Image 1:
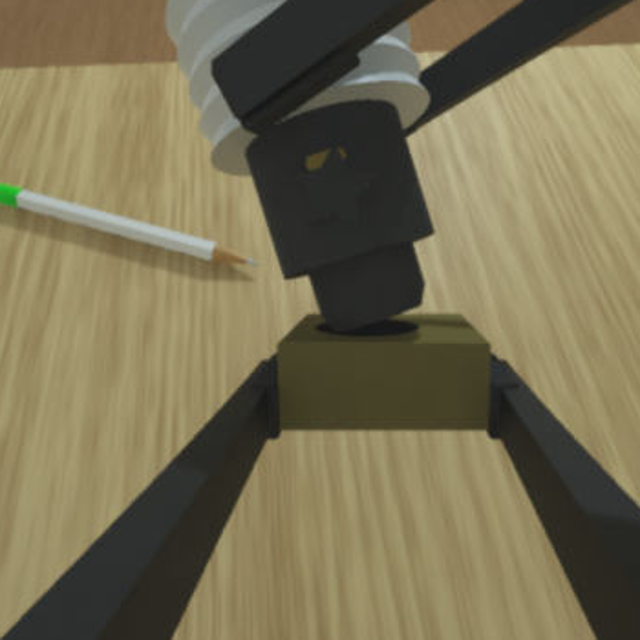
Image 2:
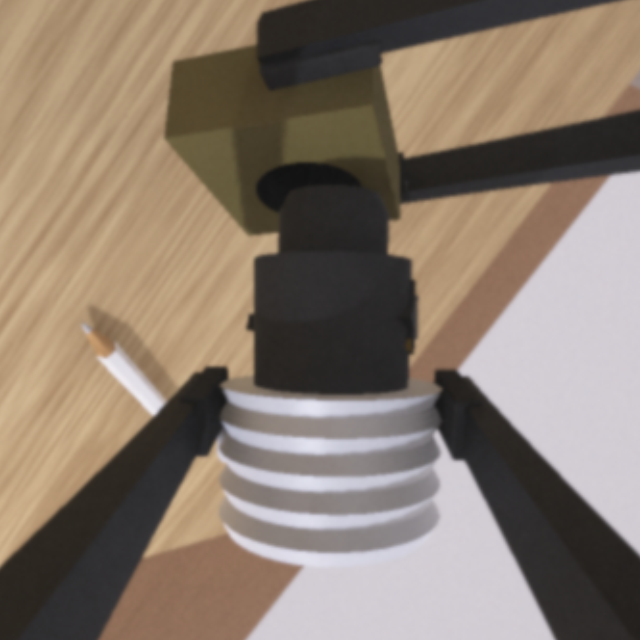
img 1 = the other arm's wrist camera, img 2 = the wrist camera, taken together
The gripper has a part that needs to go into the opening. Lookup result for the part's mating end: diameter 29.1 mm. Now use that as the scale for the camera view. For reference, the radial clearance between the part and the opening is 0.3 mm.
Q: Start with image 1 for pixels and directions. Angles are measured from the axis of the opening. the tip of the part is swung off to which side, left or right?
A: right

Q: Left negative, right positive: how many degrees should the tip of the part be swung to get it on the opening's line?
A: -17°

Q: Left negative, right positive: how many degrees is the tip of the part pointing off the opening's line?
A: 17°

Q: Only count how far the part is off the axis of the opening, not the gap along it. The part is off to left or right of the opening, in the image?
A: Right

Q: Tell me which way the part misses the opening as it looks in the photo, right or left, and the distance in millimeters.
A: Right, 3.1 millimeters

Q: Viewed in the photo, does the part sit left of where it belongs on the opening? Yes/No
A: No

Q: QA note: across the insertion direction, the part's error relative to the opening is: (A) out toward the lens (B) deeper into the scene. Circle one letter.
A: A

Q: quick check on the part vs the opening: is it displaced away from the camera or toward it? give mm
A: toward the camera, 7.8 mm

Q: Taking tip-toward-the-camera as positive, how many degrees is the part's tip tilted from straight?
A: 5 degrees

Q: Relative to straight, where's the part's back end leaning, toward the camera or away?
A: It's leaning away from the camera.

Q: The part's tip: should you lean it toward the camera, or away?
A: away
